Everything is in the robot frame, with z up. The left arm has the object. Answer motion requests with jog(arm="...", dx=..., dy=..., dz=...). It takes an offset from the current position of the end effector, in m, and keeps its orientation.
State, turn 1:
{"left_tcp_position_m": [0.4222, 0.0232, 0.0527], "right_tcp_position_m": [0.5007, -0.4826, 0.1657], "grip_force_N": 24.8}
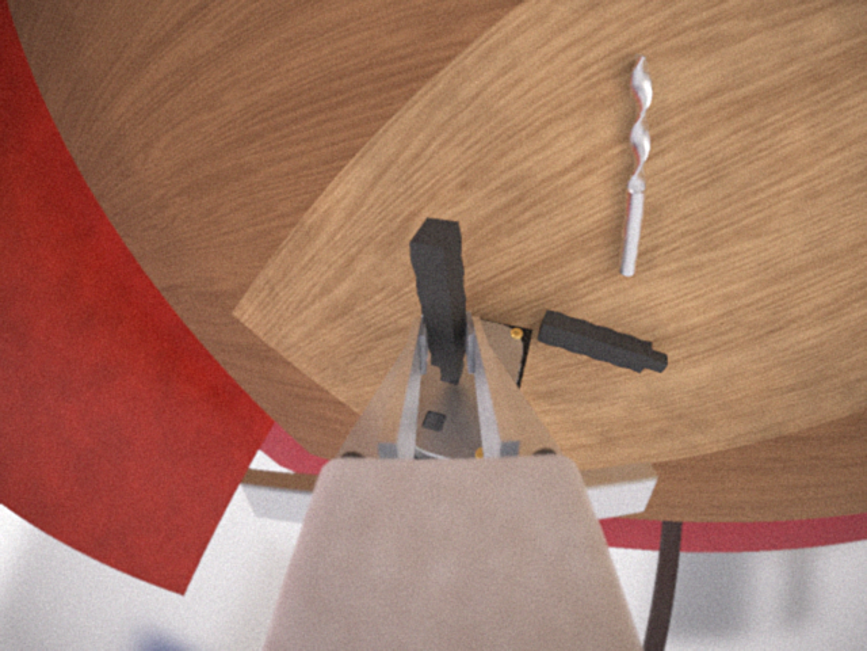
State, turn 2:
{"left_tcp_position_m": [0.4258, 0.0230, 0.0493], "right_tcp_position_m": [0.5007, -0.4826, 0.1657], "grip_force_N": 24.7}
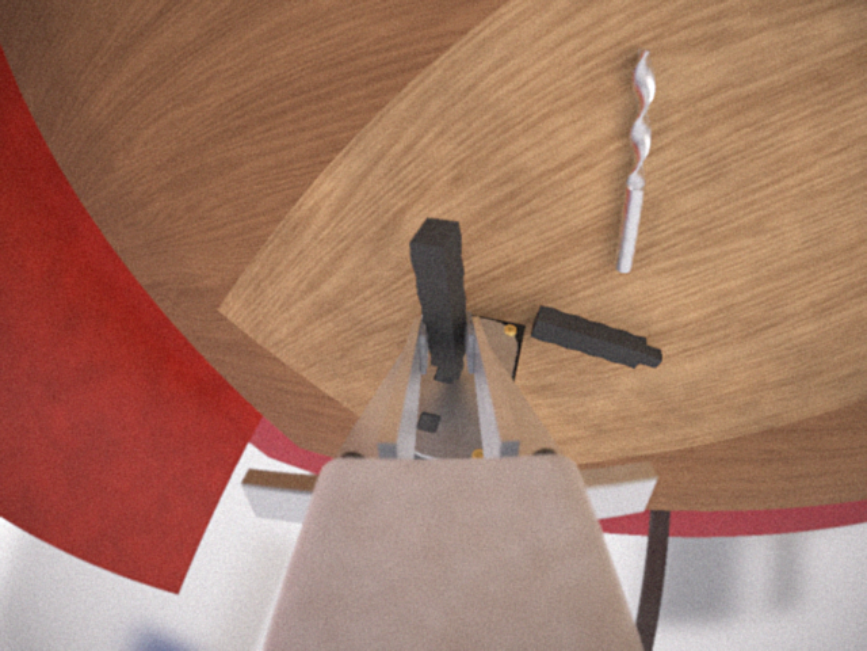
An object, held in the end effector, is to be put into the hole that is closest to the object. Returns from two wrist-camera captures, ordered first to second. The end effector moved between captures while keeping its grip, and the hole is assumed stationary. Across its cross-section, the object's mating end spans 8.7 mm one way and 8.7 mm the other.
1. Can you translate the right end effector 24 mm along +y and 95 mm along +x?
jog(arm="right", dx=0.0950, dy=0.0240, dz=0.0000)
